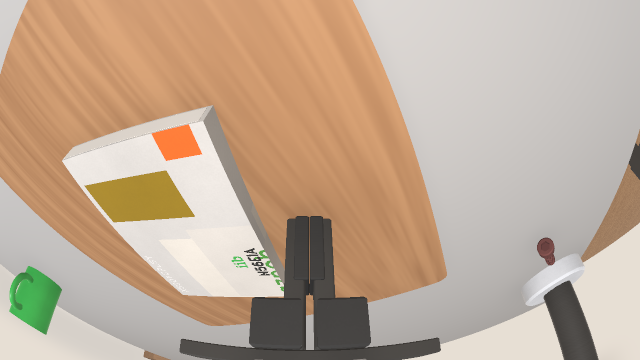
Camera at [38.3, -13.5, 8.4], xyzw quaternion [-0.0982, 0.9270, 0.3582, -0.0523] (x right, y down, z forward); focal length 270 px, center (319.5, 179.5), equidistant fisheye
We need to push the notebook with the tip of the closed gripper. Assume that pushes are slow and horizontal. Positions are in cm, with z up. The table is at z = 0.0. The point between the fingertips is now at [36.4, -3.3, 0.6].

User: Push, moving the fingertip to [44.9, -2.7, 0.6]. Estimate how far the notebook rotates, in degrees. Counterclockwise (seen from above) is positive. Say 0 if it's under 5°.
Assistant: 22

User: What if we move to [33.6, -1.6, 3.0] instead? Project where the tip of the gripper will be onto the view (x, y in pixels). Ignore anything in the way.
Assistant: [358, 293]

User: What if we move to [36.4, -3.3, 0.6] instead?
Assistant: [309, 229]

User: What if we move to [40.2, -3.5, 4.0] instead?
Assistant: [213, 280]

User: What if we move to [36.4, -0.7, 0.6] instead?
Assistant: [300, 257]
